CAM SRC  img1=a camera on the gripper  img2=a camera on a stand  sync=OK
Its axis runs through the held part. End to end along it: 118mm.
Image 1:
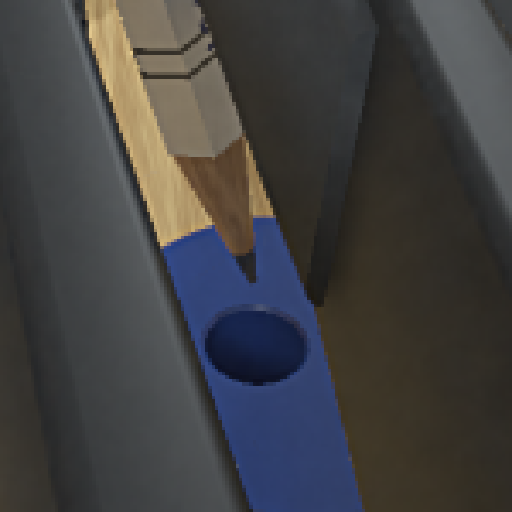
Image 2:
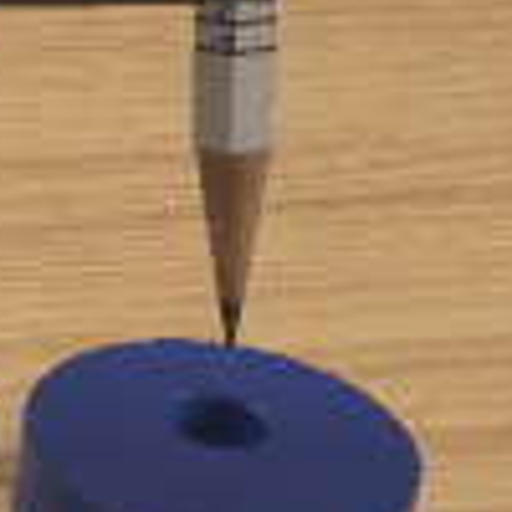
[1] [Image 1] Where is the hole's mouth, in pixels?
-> (254,343)
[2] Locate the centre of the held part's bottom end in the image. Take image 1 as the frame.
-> (252,280)
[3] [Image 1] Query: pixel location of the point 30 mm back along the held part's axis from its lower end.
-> (190,89)
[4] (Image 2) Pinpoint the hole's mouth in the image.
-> (218,419)
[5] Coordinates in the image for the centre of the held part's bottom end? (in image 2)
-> (230,345)
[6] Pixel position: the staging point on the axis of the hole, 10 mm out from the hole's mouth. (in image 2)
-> (232,345)
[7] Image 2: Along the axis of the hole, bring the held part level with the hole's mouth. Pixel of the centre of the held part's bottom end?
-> (216,420)
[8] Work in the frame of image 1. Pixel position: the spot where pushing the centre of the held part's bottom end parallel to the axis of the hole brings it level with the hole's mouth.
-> (255,345)
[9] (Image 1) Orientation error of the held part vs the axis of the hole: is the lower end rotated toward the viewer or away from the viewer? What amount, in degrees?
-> Away, 6 deg
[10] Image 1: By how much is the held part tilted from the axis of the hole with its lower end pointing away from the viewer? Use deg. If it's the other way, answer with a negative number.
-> 6
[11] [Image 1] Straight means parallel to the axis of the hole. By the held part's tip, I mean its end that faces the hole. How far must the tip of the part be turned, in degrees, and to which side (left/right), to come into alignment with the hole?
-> 11 degrees, left
